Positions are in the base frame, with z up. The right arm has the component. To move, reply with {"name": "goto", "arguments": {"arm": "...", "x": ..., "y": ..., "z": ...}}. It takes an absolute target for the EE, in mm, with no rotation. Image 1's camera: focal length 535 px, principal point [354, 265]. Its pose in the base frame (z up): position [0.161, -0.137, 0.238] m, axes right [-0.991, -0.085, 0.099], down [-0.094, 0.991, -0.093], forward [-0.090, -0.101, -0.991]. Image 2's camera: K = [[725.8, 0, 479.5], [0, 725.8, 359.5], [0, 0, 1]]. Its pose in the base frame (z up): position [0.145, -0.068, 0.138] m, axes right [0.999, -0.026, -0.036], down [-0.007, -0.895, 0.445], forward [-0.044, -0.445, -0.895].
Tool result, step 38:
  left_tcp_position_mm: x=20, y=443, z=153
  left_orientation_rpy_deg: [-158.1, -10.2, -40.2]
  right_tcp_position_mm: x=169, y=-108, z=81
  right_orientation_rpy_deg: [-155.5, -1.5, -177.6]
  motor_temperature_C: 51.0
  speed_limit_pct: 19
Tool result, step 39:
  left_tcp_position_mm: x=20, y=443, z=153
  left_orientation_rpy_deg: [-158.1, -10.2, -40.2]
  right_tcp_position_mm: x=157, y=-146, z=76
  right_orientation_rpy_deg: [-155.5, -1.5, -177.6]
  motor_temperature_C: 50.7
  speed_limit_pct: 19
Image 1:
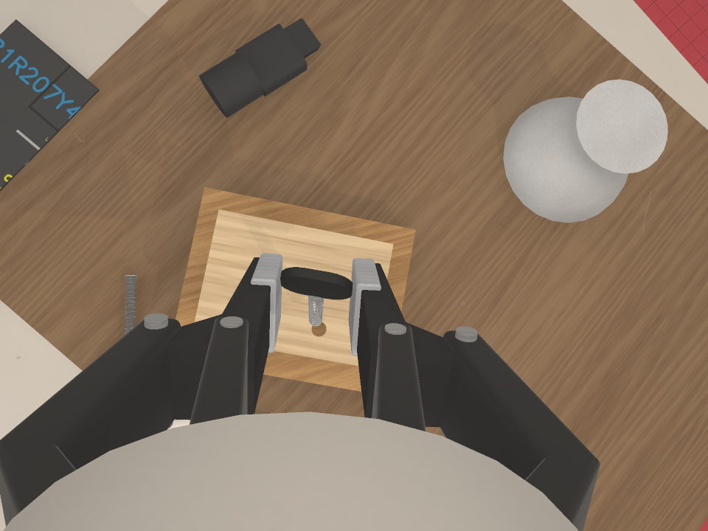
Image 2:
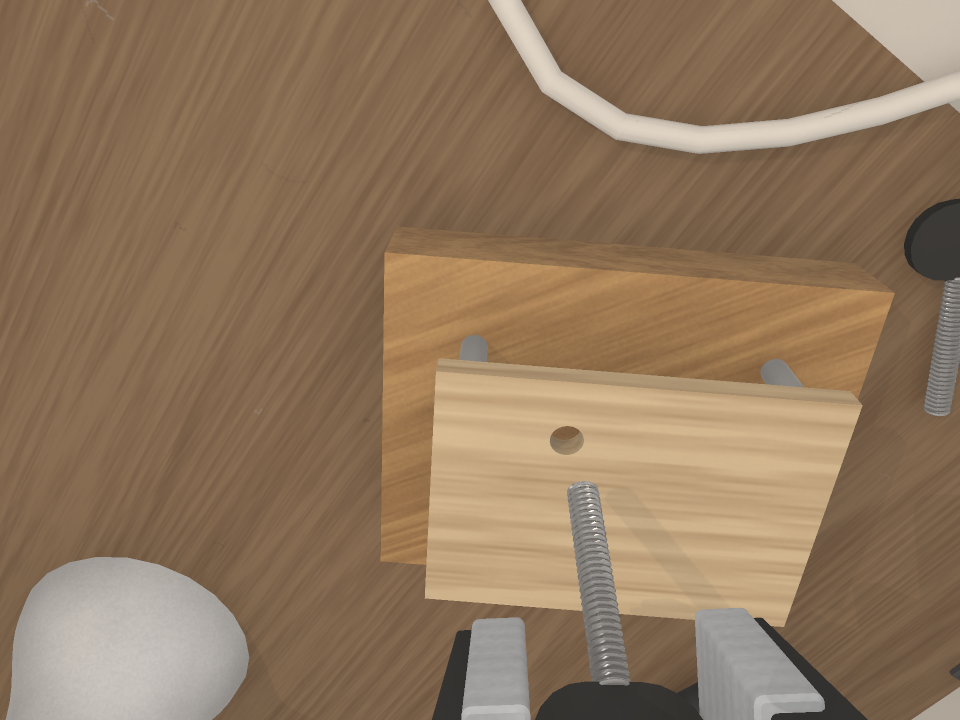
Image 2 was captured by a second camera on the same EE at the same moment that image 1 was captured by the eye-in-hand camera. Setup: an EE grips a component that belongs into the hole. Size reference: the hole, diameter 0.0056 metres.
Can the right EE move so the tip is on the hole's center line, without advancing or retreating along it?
{"name": "goto", "arguments": {"arm": "right", "x": 155, "y": -143, "z": 76}}
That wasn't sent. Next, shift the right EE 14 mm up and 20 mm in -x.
{"name": "goto", "arguments": {"arm": "right", "x": 137, "y": -146, "z": 90}}
